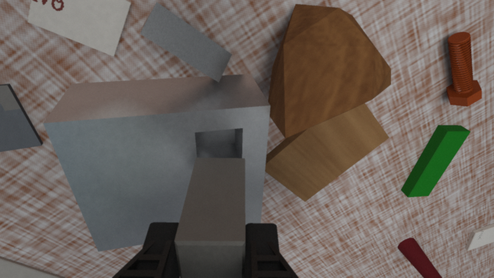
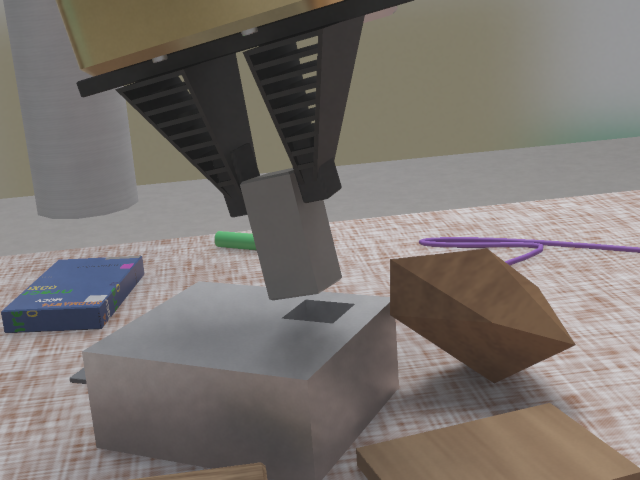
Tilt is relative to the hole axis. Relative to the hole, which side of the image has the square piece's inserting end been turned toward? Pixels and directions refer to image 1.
Right
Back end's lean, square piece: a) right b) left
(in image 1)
b
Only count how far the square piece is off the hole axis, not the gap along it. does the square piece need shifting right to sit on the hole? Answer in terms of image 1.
yes
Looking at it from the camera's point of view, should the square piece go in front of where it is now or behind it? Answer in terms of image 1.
front
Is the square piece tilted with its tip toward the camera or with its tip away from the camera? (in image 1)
It's tilted 5° with its tip away from the camera.
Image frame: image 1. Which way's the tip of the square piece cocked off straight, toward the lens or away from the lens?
Away
